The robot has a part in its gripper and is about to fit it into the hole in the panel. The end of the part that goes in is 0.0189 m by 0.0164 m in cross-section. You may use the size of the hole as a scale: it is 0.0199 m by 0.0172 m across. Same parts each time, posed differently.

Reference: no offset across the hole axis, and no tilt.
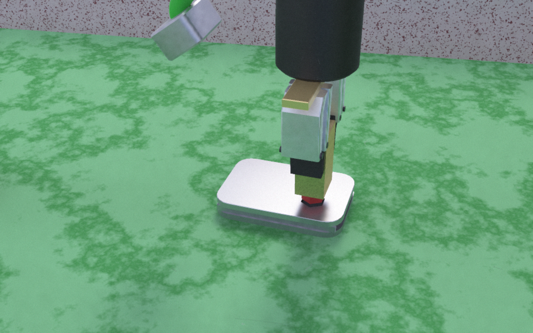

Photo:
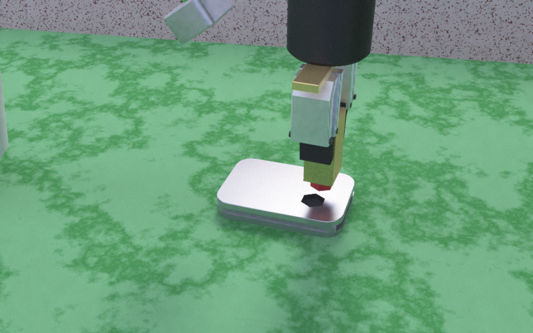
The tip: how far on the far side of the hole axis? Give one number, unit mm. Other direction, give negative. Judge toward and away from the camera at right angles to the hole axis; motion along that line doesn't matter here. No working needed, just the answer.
5.1
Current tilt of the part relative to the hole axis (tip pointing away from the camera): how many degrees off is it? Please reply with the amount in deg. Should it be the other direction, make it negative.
0
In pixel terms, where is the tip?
[321, 185]

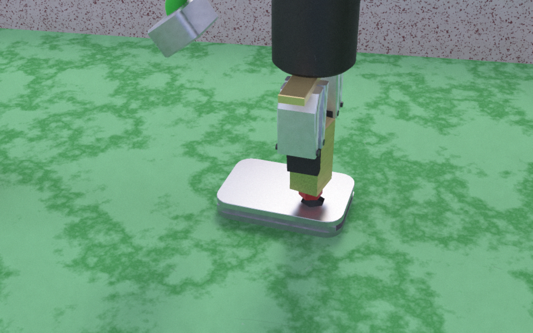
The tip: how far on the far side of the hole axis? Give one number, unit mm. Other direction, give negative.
0.5
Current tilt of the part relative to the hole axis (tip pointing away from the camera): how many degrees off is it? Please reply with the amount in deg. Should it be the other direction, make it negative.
0
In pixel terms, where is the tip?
[310, 194]

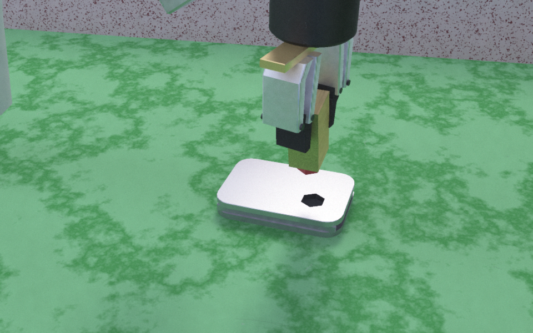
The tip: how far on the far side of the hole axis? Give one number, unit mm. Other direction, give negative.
1.1
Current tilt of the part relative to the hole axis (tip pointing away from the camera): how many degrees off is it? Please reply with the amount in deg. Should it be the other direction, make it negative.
10
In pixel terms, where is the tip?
[309, 167]

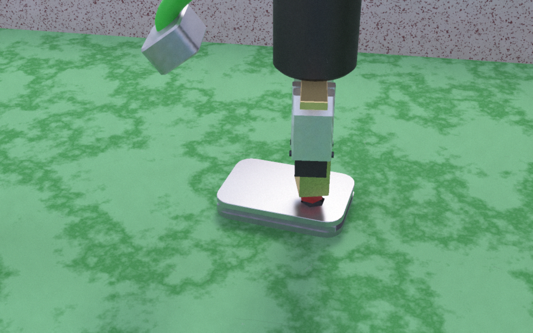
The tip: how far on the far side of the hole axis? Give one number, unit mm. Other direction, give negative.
0.4
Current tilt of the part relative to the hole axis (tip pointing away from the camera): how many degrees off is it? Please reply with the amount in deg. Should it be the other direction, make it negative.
0
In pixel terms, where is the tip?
[310, 196]

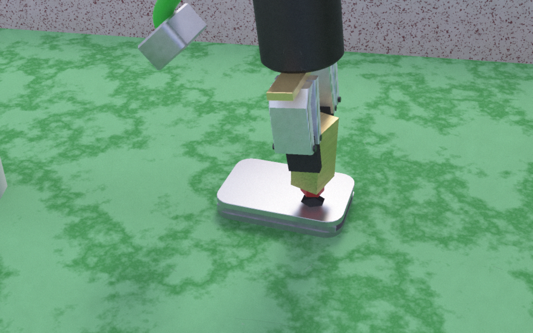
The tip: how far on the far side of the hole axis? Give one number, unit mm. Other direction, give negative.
2.0
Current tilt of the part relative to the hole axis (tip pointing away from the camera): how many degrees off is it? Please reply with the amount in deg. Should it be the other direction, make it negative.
3
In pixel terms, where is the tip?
[312, 190]

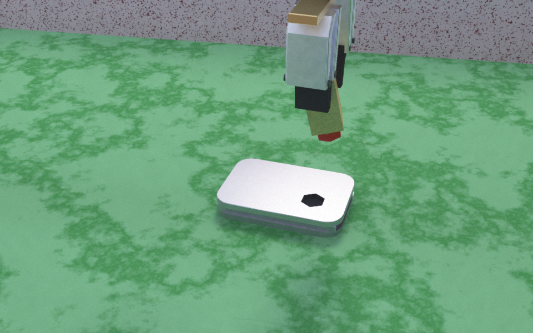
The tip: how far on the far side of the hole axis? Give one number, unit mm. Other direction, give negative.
-0.7
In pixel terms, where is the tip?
[329, 135]

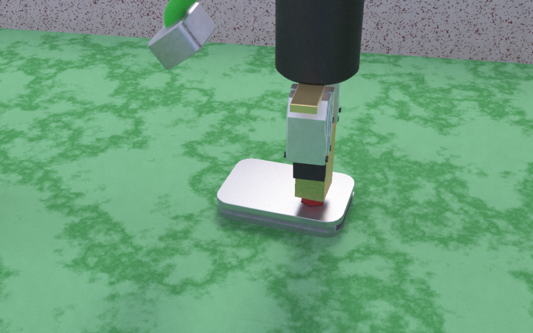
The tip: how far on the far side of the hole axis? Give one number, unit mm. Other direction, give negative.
-0.1
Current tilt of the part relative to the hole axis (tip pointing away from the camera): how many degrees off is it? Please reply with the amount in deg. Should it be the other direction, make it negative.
0
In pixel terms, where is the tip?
[313, 200]
